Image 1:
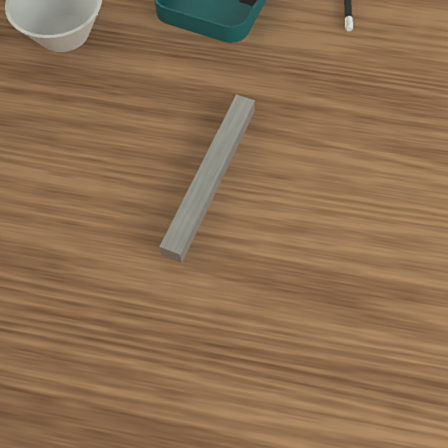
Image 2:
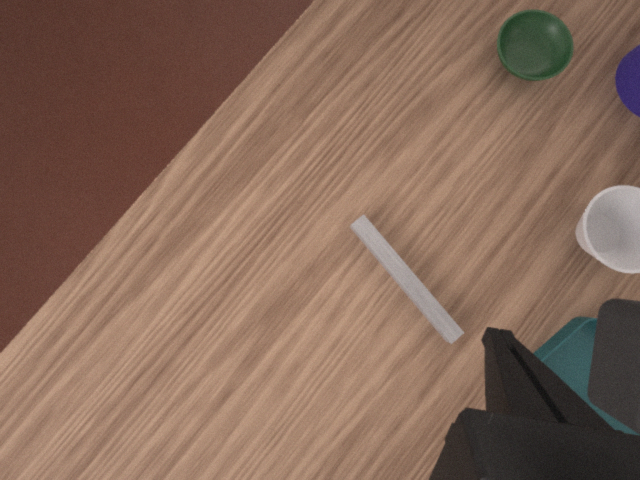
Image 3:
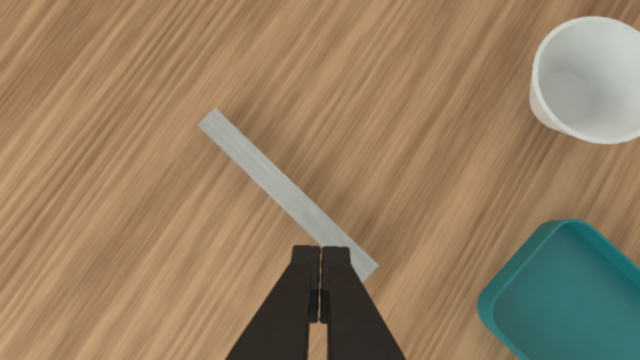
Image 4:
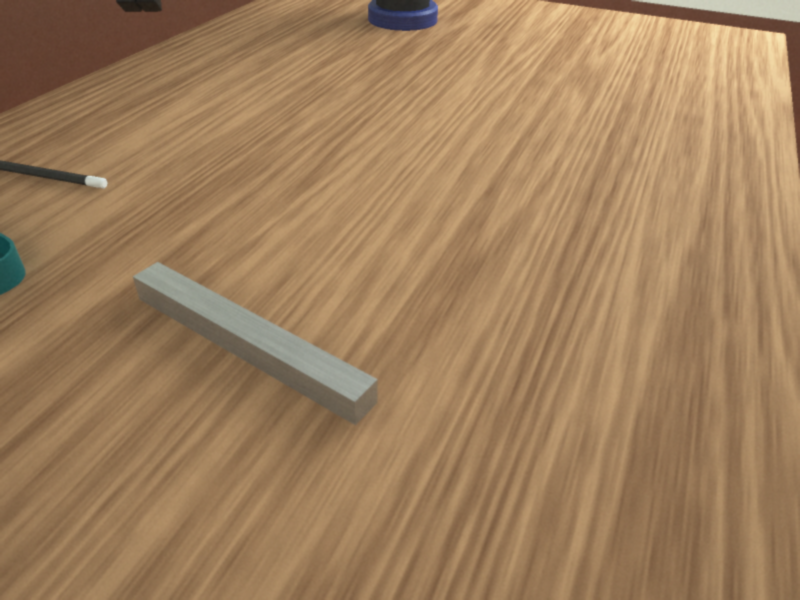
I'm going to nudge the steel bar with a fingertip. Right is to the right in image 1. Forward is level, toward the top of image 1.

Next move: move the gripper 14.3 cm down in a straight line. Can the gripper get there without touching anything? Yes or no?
Yes
